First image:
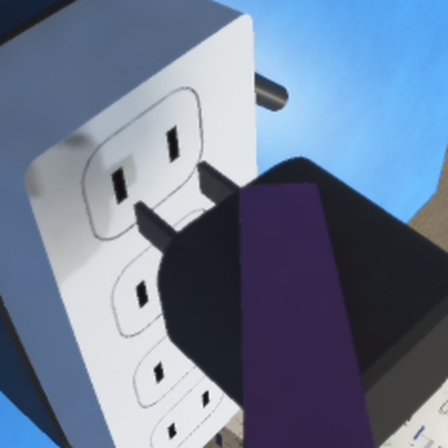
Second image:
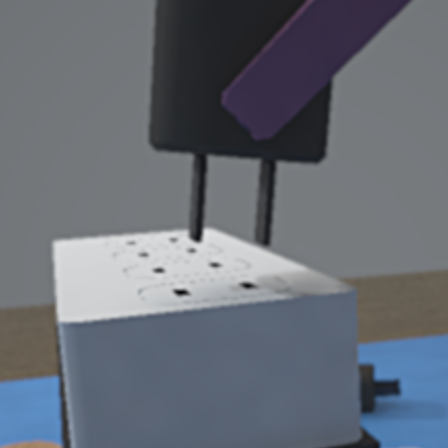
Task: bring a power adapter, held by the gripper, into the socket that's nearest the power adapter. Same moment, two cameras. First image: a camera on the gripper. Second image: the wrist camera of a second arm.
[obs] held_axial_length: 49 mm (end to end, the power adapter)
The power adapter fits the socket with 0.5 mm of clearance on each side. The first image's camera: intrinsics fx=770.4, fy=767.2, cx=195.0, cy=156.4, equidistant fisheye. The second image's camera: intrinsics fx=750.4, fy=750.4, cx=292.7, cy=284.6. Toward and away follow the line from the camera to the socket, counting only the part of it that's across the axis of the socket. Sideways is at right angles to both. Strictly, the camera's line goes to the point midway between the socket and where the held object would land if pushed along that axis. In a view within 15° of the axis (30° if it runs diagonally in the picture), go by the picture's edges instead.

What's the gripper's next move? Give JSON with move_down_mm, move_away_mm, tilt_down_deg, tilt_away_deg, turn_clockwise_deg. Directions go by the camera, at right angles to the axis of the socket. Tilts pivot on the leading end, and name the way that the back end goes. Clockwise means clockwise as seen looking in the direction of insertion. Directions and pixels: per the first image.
{"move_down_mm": -2.2, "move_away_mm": 2.3, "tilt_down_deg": -6, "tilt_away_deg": 5, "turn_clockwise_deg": 0}

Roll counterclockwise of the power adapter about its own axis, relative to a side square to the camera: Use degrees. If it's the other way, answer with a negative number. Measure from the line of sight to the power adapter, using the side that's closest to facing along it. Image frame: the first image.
-28

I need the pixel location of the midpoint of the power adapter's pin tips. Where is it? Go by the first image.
[170, 194]

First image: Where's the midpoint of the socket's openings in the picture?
[147, 164]

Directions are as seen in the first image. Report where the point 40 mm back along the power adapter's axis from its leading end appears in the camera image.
[359, 347]

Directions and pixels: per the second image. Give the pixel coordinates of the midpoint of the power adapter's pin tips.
[229, 243]

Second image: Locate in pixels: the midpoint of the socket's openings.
[215, 288]

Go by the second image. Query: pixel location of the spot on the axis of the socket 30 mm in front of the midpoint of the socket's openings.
[203, 125]

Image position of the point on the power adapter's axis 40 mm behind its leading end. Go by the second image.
[244, 18]

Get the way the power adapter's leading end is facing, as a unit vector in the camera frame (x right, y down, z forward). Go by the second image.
[-0.08, 0.98, 0.15]

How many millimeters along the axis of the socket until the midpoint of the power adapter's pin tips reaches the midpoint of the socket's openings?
8 mm

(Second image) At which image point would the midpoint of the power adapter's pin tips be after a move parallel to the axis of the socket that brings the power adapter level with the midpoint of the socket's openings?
[232, 287]

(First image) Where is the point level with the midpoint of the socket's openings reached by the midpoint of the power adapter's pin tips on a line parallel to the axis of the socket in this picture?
[133, 172]
